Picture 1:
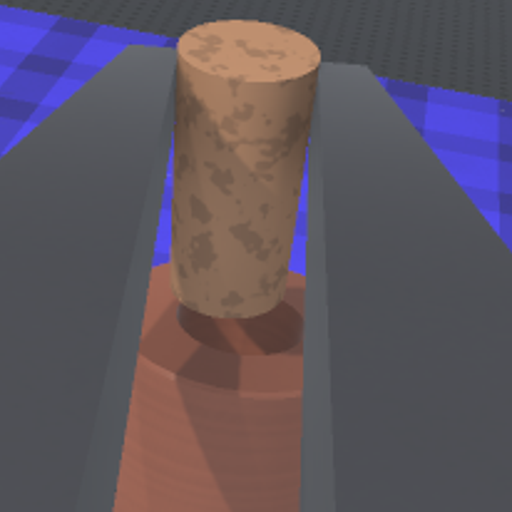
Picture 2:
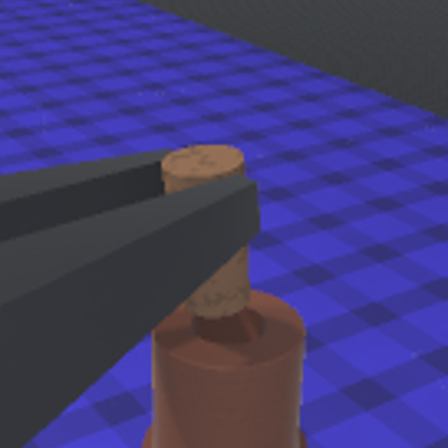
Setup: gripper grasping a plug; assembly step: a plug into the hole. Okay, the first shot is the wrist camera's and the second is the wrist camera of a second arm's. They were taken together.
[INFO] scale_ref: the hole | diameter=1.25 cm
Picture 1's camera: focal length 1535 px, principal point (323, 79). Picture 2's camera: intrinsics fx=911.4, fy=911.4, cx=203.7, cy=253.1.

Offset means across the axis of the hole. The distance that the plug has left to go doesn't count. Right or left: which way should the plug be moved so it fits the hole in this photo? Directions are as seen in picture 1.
right
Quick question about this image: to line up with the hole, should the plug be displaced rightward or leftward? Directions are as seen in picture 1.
It should be displaced rightward.
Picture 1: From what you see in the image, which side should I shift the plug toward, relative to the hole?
The right
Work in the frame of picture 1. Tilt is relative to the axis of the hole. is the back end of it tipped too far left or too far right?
left
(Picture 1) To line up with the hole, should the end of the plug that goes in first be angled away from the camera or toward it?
toward
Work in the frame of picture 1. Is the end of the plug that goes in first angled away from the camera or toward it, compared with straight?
away
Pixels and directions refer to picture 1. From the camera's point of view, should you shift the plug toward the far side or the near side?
The far side
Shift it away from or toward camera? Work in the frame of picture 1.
Away
